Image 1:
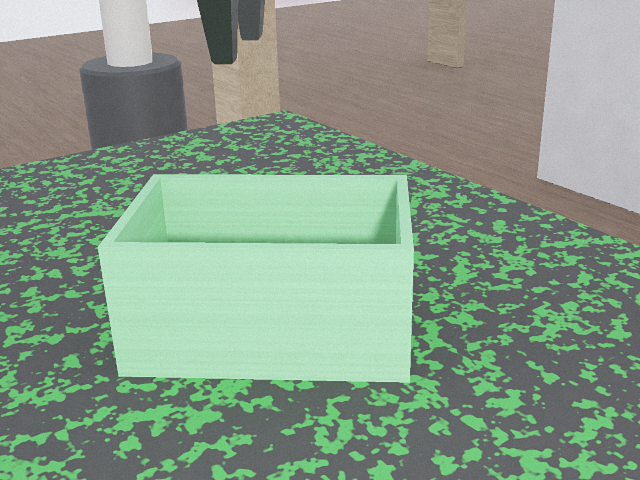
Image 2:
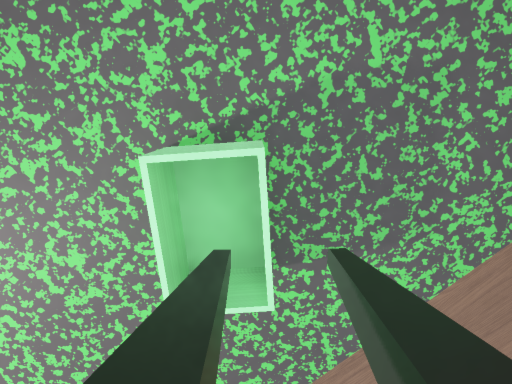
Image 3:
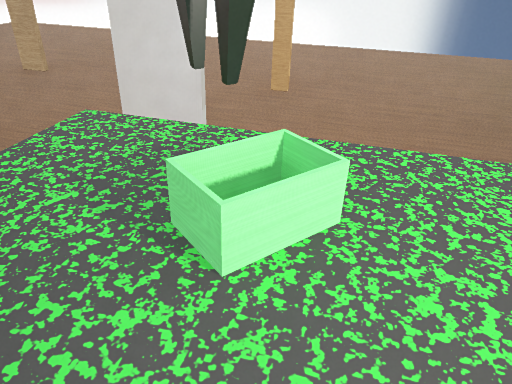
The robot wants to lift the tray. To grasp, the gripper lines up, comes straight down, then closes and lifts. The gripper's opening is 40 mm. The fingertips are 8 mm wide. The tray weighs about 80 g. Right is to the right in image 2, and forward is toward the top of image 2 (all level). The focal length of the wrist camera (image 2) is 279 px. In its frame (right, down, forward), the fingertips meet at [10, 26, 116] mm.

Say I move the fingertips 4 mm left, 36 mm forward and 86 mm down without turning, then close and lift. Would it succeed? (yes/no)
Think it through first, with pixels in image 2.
Open fingertips: [234, 147] and [293, 147]
Their height above the table: 17 mm
Way in: a finger hits the tray at [220, 157].
Answer: no

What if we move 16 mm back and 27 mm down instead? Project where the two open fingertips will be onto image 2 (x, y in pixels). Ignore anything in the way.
[235, 259] and [312, 259]

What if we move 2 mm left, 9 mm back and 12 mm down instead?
[229, 261] and [316, 260]
